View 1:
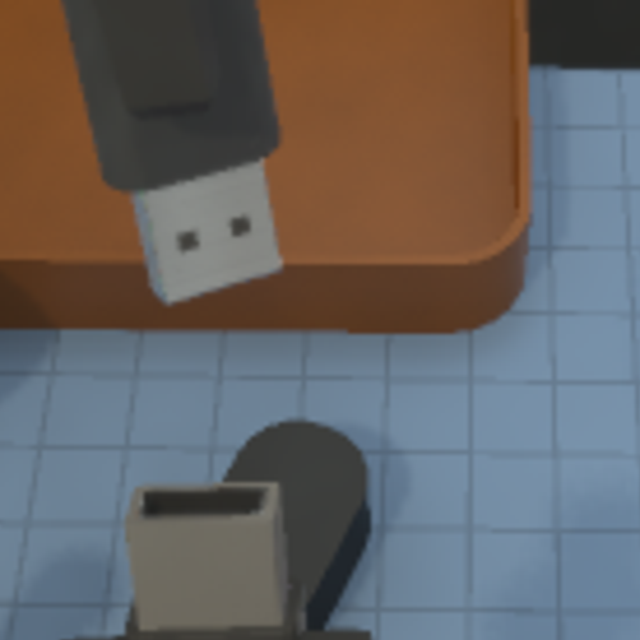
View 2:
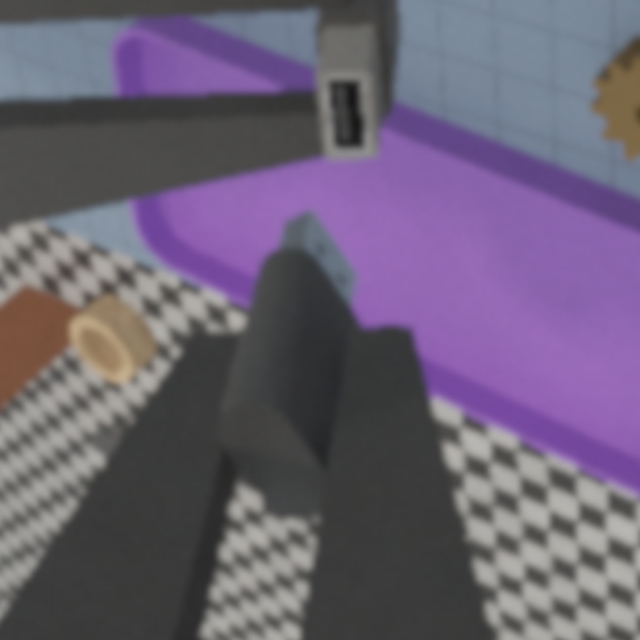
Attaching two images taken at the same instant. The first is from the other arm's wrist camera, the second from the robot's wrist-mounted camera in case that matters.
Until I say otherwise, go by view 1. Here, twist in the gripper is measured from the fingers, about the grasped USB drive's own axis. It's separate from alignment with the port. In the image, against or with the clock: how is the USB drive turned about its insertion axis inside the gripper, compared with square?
against the clock
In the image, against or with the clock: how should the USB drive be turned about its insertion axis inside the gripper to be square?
with the clock
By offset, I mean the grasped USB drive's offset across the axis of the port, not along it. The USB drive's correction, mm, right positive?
-3.9 mm
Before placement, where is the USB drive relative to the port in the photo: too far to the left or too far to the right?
It's too far to the right.
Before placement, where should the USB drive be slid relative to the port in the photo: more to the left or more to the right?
It should be slid more to the left.
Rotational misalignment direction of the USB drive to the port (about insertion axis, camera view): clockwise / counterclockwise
counterclockwise
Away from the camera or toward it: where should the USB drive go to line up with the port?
Away from it
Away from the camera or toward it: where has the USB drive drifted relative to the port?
Toward it
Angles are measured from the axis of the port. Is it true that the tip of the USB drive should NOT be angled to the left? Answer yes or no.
no
